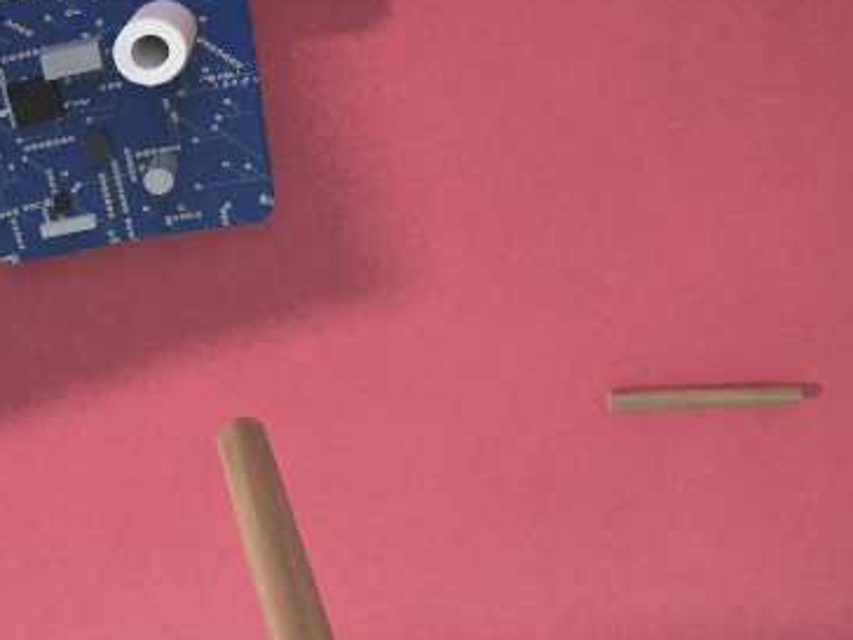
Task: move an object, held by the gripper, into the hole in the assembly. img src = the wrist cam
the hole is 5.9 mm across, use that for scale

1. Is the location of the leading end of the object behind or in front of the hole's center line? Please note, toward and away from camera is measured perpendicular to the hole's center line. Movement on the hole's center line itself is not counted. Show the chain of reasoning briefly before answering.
Tip at (241, 436), hole at (150, 52)
Gap along the axis ≈ 72.3 mm
Pushed straight in, it lands at (256, 167)
Its miss has a component of 93.5 px away from the viewer
Scale that way ≈ 5.7 px/mm
Offset = 93.5 / 5.7 = 16.4 mm
Final answer: behind
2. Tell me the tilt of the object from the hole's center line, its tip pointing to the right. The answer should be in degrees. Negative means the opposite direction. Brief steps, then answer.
Tip at (241, 436)
20 mm back along its center line: (284, 582)
If it were straight, that would be at (236, 587)
The difference has a component of 45.6 px to the right
At about 11.67 px/mm, that's 45.6 / 11.67 = 3.9 mm
Its back end leans asin(3.9 / 20) = 11° that way, so its tip points to the left
Final answer: -11
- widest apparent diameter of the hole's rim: 38 px
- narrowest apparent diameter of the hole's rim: 34 px
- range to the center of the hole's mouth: 14.6 cm
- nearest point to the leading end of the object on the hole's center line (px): (47, 258)
